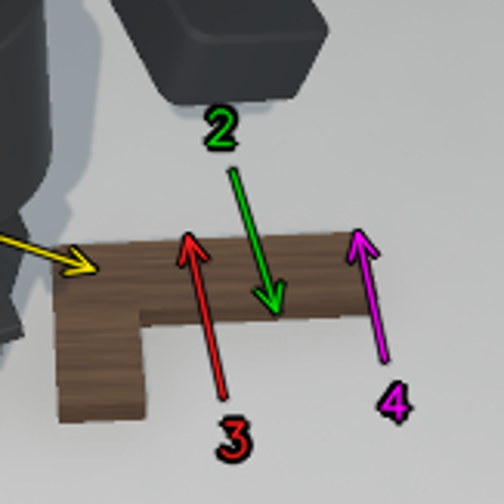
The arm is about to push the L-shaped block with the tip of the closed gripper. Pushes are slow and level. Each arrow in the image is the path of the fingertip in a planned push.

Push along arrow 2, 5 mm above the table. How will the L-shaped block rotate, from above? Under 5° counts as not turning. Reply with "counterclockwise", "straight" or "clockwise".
clockwise
